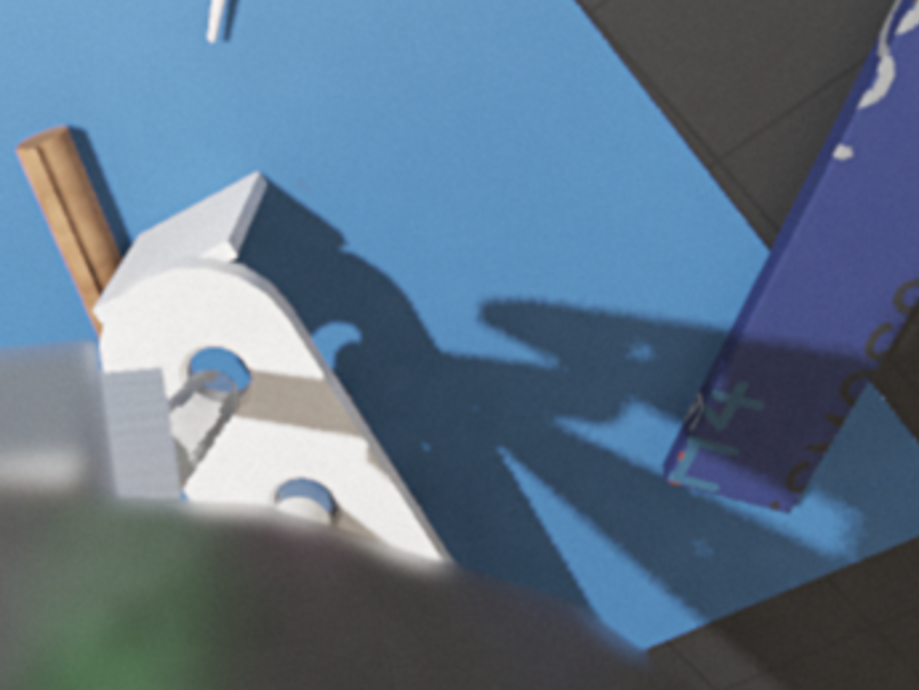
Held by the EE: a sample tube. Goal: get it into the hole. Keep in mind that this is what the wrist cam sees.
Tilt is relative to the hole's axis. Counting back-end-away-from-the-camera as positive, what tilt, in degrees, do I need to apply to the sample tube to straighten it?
19 degrees
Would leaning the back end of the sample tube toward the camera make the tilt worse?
Yes
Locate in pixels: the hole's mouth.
(217,378)
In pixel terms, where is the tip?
(211,397)
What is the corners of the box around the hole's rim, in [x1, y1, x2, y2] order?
[185, 349, 249, 406]
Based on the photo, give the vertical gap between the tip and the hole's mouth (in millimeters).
6.0
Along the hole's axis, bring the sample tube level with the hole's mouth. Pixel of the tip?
(218,379)
